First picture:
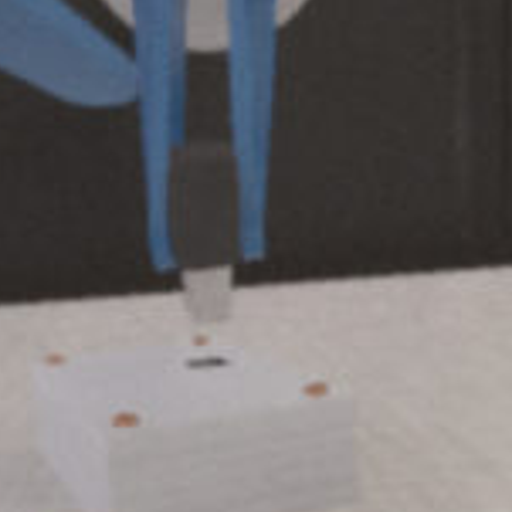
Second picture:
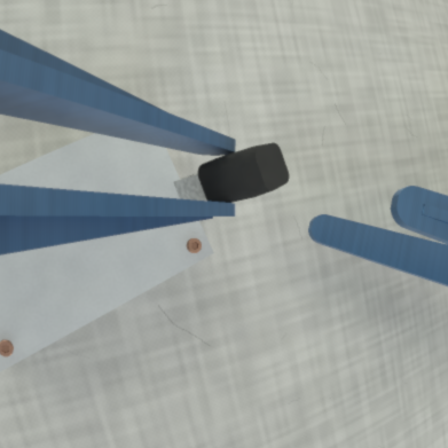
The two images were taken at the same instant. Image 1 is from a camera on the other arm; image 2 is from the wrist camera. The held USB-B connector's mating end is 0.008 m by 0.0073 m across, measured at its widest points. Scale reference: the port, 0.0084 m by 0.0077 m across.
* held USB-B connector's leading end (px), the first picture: [206, 315]
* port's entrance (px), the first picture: [206, 362]
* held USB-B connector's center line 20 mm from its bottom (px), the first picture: [204, 217]
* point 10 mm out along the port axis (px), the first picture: [203, 322]
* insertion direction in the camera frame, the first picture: [0.06, 0.98, 0.20]
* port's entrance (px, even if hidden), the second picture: [28, 211]
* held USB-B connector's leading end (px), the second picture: [187, 189]
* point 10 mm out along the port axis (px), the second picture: [29, 208]
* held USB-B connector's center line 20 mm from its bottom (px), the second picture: [236, 176]
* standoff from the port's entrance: 19 mm
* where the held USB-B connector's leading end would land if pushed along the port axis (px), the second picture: [167, 196]
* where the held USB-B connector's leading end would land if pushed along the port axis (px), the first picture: [212, 408]
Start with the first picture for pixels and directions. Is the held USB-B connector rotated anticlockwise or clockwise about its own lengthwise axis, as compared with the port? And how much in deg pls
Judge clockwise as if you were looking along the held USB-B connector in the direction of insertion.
2° clockwise
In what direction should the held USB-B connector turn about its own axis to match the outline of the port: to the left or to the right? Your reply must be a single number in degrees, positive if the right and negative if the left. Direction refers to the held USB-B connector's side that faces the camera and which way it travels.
2
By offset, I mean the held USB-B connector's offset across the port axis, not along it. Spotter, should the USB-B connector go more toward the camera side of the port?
No
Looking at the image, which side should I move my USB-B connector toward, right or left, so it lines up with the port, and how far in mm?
Left, 1 mm
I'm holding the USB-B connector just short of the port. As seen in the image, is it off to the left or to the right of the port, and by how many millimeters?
To the right, 1 mm
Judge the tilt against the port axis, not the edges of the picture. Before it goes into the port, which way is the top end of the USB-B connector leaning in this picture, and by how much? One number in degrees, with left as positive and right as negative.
-2°
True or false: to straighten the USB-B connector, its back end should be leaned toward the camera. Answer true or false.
false
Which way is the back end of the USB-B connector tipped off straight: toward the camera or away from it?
The back end is tipped toward the camera.
